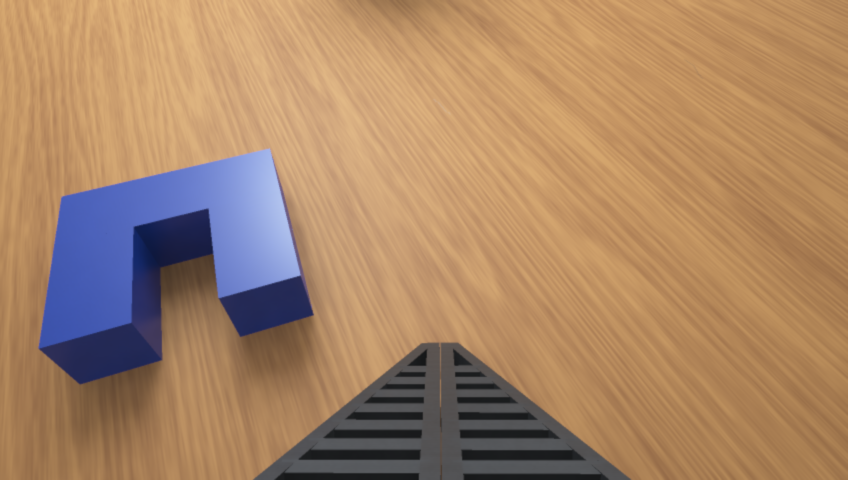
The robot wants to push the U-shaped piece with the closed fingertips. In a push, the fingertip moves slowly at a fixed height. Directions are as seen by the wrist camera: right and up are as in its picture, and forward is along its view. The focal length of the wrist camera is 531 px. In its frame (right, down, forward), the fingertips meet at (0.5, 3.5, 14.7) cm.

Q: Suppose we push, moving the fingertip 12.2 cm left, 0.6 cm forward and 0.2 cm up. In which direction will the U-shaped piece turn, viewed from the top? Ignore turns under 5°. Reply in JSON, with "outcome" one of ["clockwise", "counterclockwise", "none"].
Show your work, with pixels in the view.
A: The push goes from (440, 366) to (14, 355).
In the view, it goes mostly left.
The center of mass is at (184, 247).
The push's line passes below the center of mass.
Pushing left, below the center of mass, turns it clockwise.
Answer: {"outcome": "clockwise"}

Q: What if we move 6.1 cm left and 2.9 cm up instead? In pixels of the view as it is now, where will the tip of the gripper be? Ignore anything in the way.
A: (219, 260)

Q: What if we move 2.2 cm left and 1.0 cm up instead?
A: (361, 329)
